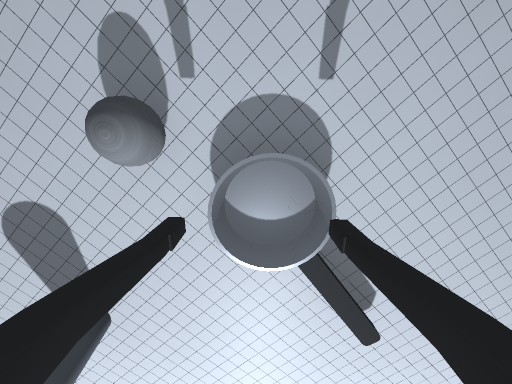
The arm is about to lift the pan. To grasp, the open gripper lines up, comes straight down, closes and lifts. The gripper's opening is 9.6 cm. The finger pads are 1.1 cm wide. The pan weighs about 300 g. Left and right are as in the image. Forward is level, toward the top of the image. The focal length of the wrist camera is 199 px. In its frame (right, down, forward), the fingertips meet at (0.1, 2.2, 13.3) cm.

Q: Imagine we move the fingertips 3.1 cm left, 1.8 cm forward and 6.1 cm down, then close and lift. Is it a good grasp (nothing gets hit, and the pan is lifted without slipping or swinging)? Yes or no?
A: No

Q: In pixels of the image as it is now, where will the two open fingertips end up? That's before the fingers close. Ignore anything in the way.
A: (173, 177) and (275, 178)

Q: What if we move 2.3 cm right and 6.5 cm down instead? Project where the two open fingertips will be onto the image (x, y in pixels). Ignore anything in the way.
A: (232, 194) and (330, 195)

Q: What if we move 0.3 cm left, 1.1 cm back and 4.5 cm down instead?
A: (200, 212) and (307, 214)
